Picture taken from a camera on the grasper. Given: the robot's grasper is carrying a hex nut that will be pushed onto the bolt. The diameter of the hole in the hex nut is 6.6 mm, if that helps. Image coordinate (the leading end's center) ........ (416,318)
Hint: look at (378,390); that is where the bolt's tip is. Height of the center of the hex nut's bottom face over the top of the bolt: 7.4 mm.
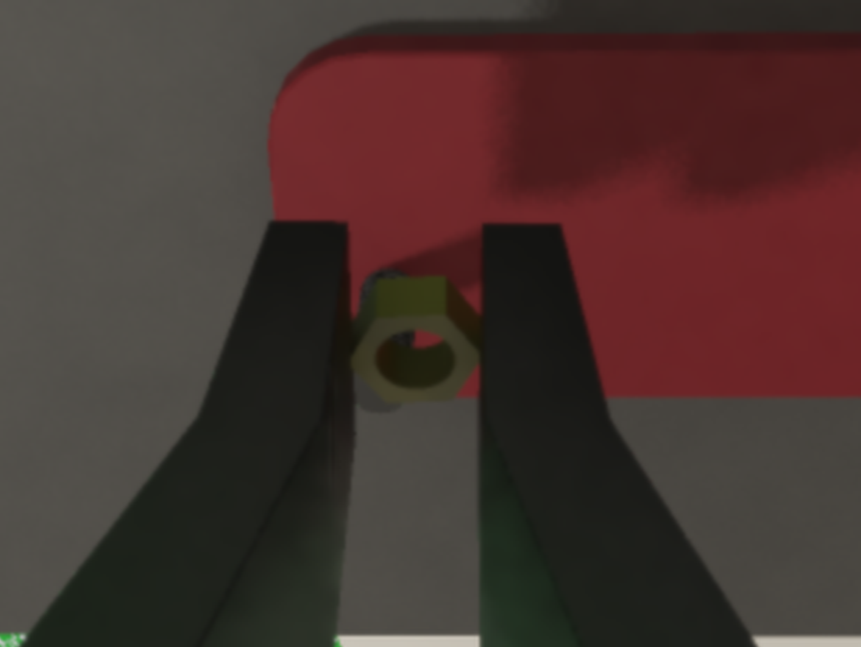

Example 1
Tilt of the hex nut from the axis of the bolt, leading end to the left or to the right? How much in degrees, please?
Left, 2°
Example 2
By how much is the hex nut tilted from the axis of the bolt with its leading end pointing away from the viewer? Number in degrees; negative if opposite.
-7
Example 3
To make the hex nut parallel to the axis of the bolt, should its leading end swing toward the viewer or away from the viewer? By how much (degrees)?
Away, 7°
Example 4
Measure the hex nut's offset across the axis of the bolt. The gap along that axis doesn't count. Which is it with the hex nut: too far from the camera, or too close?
Too close to the camera, 13.6 mm.
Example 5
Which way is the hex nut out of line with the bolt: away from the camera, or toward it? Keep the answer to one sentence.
It is out of line toward the camera.
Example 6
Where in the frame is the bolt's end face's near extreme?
(380,364)
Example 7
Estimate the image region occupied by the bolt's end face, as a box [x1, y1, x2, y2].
[347, 364, 409, 414]
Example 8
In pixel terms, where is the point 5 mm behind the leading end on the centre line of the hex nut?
(415,359)
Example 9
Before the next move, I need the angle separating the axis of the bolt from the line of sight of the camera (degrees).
37°
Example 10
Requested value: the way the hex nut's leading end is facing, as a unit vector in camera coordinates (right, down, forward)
[0.00, -0.64, 0.77]
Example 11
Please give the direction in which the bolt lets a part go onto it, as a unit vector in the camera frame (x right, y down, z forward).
[0.02, -0.54, 0.84]
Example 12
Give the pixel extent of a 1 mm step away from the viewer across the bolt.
8.6
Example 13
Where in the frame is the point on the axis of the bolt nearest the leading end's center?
(373,440)
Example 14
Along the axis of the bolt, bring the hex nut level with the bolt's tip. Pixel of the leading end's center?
(420,270)
